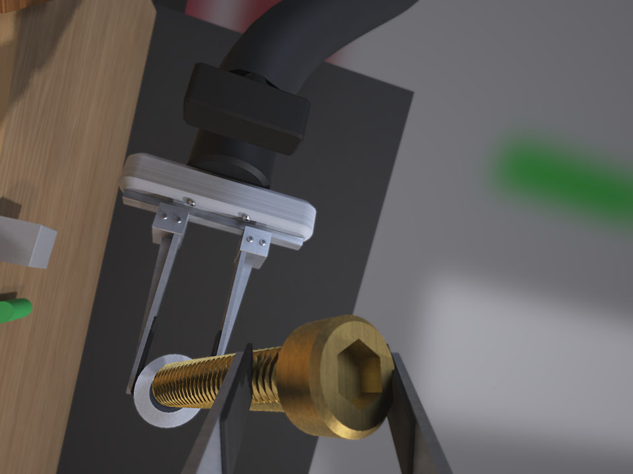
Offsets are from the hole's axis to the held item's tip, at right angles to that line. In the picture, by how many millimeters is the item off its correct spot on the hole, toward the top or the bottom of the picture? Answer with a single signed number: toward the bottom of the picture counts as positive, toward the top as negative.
-2.6 mm
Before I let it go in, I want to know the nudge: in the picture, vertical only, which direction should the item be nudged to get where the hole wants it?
Down
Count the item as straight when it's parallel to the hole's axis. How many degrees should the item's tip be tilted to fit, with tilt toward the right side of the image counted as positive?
20°
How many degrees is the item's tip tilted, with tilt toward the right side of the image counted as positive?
-20°
